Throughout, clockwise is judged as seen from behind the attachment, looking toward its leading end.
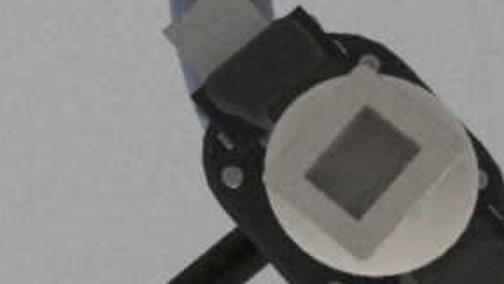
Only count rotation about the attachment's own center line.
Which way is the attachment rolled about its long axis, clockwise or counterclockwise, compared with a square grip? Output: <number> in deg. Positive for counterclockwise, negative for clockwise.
-9.5

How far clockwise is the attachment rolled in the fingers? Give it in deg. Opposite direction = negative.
+9.5
